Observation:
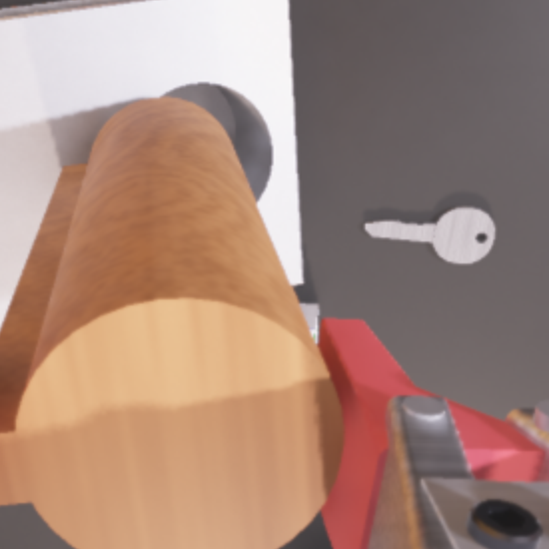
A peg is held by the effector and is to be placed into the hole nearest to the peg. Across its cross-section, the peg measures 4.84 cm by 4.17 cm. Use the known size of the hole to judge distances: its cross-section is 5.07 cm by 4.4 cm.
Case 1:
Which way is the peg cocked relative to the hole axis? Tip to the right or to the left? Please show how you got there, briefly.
Tip at (162, 172)
50 mm back along its center line: (165, 227)
If it were straight, that would be at (200, 215)
The difference has a component of 34.1 px to the left
At about 4.32 px/mm, that's 34.1 / 4.32 = 7.9 mm
Its rear end leans asin(7.9 / 50) = 9° that way, so its tip points to the right
=> right
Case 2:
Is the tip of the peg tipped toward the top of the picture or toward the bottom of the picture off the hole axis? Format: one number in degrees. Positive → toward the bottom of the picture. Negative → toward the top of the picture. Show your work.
Tip at (162, 172)
50 mm back along its center line: (165, 227)
If it were straight, that would be at (200, 215)
The difference has a component of 11.7 px toward the bottom of the picture
At about 4.32 px/mm, that's 11.7 / 4.32 = 2.7 mm
Its rear end leans asin(2.7 / 50) = 3° that way, so its tip points toward the top of the picture
=> -3
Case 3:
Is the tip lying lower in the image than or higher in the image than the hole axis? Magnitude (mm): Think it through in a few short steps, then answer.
Tip at (162, 172), hole at (200, 161)
Gap along the axis ≈ 4.8 mm
Pushed straight in, it lands at (159, 169)
Its miss has a component of 6.9 px toward the bottom of the picture
Scale that way ≈ 3.49 px/mm
Offset = 6.9 / 3.49 = 2.0 mm
=> 2.0 mm lower
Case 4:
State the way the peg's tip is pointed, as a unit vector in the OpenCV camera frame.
[-0.01, -0.44, 0.90]
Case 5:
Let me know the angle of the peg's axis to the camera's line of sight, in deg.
14
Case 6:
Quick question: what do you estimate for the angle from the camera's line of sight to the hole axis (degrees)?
16
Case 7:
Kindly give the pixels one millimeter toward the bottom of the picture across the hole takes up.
3.5
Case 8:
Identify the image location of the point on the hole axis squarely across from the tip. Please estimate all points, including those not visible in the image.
(204, 164)
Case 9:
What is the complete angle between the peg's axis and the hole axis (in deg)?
10
